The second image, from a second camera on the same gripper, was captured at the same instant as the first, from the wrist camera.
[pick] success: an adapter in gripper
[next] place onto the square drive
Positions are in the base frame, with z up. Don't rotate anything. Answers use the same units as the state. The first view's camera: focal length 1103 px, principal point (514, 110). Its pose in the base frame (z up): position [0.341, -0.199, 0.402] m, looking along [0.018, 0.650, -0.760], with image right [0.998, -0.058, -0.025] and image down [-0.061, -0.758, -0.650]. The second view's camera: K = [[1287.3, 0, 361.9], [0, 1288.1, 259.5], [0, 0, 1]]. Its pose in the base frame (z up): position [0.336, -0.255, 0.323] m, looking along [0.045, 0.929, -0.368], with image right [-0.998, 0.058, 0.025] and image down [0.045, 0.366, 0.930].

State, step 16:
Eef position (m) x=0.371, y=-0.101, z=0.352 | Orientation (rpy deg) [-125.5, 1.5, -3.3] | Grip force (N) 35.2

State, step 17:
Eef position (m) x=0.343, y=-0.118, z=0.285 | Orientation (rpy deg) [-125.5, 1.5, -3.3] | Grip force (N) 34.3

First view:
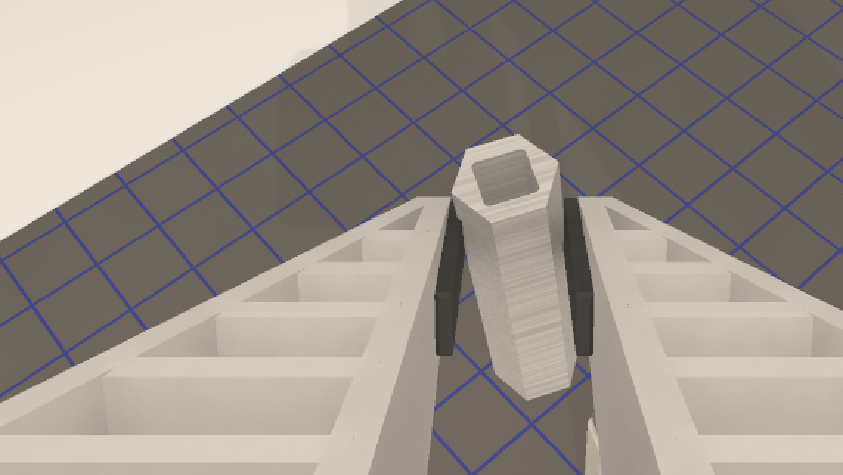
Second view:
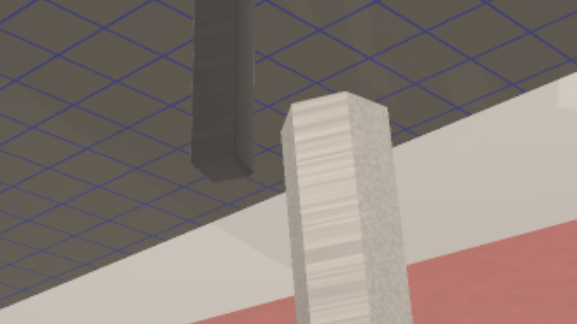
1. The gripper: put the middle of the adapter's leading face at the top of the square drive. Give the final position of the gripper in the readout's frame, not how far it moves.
x=0.358, y=-0.104, z=0.284

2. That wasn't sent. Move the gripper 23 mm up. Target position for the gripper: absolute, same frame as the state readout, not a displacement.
x=0.343, y=-0.118, z=0.308
